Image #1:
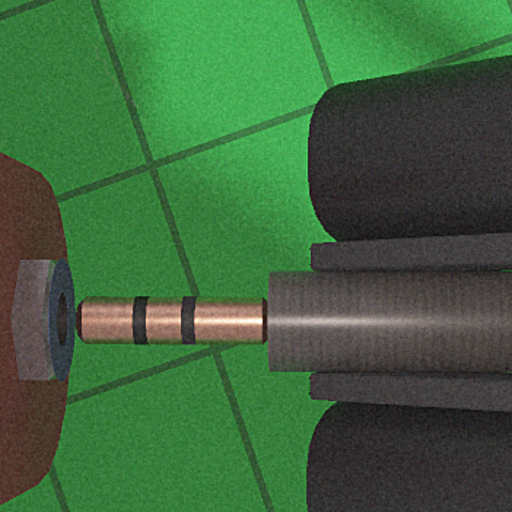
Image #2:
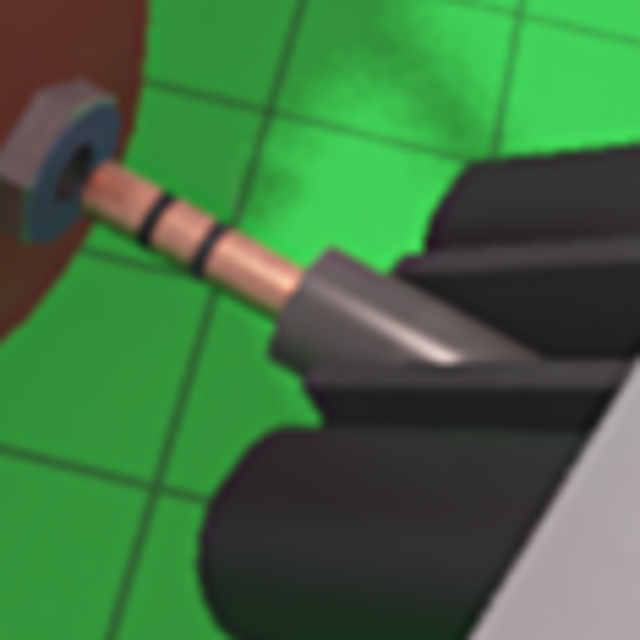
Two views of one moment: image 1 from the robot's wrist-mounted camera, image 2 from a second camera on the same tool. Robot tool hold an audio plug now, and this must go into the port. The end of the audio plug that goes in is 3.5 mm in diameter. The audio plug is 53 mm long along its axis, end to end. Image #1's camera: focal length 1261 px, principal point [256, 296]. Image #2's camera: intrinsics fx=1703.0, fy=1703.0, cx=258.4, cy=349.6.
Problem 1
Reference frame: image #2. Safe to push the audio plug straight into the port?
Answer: Yes. It's lined up and straight, so push it straight in.
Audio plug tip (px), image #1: [79, 320]
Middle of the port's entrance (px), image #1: [62, 319]
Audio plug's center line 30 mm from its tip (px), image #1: [492, 322]
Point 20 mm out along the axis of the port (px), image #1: [335, 320]
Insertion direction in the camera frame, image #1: [-1.00, 0.00, 0.06]
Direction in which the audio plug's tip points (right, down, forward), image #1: [-1.00, 0.00, 0.06]
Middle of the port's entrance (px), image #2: [73, 173]
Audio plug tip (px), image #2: [91, 184]
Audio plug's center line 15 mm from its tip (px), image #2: [317, 312]
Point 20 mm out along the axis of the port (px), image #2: [377, 344]
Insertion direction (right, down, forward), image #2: [-0.84, -0.48, 0.23]
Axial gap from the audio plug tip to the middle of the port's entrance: 1.2 mm
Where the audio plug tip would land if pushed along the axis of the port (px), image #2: [73, 174]
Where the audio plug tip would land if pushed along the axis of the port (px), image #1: [62, 320]

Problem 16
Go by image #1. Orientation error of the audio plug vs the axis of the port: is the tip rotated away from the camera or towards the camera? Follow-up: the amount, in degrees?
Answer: 0°

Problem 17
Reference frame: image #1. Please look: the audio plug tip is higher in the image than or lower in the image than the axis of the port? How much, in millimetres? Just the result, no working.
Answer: 0.0 mm

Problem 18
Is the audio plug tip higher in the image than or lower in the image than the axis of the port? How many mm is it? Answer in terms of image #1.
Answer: 0.0 mm
